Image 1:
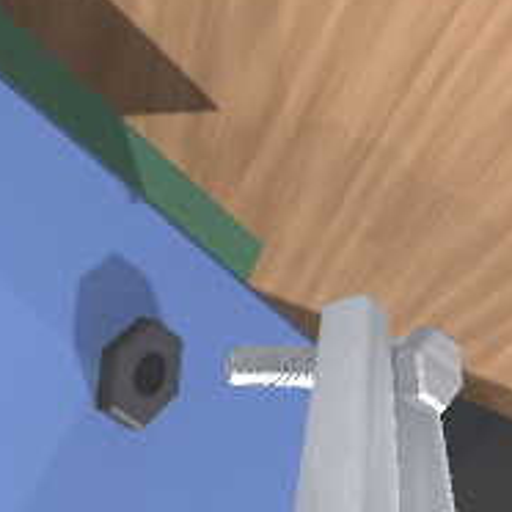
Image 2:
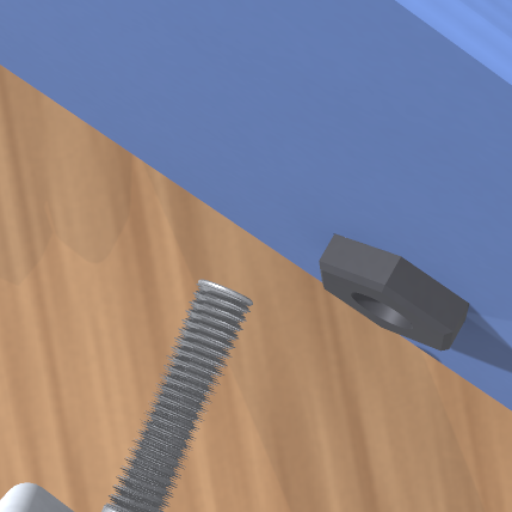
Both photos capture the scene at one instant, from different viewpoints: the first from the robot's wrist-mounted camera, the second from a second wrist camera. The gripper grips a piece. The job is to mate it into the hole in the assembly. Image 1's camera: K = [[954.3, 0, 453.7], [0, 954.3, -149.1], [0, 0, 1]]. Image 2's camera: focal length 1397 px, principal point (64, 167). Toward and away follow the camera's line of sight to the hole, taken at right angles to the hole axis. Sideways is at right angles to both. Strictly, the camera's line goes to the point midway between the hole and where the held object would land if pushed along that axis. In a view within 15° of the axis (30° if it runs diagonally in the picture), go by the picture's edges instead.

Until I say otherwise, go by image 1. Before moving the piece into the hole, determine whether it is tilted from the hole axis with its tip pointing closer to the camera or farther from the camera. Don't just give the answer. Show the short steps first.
If it were straight, the piece would be seen about 47° from end-on
It's seen about 39° from end-on
Its tail end leans 47 - 39 = 8° closer to the camera, so its tip points farther from the camera
=> Farther
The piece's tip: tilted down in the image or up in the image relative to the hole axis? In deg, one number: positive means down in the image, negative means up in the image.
3
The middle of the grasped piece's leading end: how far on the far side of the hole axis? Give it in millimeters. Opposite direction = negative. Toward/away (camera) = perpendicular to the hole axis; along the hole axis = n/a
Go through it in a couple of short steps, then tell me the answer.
Image 1: tip at (238, 365), hole at (150, 374)
Image 2: tip at (226, 290), hole at (381, 310)
Let g be the gap along the axis, d the offset away from image 1's camera, and s the offset downward in image 1
s ≈ -1.9 mm
In image 1 it looks 9.1 mm out along the axis: 0.68 g + 0.73 d + 0.01 s = 9.1
In image 2 it looks 3.8 mm out along the axis: 0.98 g - 0.02 d - 0.2 s = 3.8
Solving: g = 3.7 mm, d = 9.1 mm
=> 9.1
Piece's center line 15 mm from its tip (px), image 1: (334, 366)
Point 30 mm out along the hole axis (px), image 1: (381, 406)
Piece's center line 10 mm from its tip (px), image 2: (167, 433)
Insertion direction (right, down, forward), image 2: [0.52, -0.83, 0.17]
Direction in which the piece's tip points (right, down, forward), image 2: [0.40, -0.91, 0.14]
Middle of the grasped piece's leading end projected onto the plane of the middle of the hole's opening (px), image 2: (254, 243)
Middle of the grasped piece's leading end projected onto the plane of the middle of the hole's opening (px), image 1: (215, 362)
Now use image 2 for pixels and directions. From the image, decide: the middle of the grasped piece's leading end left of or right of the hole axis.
Left
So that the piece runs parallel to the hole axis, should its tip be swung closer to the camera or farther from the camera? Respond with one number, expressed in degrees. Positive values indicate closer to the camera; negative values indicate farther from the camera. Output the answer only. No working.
-4
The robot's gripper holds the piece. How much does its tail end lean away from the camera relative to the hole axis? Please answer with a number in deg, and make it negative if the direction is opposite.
4
